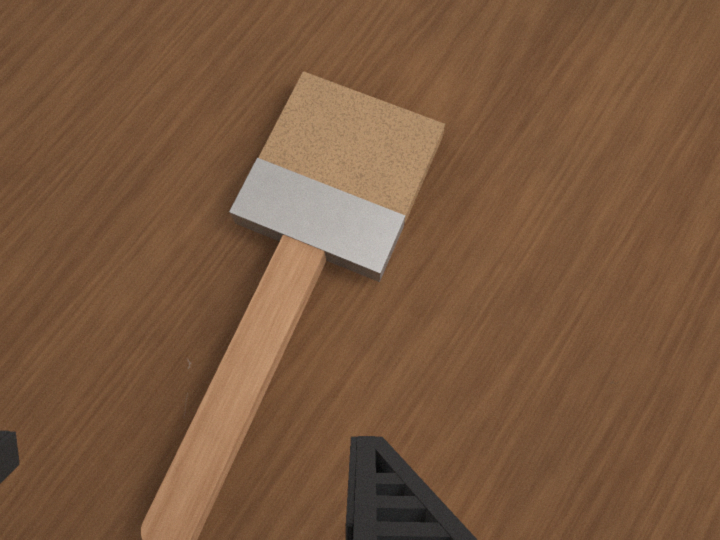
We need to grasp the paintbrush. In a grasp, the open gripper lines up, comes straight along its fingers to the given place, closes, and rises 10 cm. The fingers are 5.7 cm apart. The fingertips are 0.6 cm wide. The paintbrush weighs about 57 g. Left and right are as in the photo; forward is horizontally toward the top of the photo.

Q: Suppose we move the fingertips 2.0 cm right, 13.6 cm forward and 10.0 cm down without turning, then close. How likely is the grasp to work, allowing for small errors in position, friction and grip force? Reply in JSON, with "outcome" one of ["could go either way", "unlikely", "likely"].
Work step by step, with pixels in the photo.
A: Open fingertips: (259, 82) and (410, 83)
Their height above the table: 4.1 cm
Way in: clear.
Between the pads: nothing. They close 3.1 cm short of it.
Answer: {"outcome": "unlikely"}
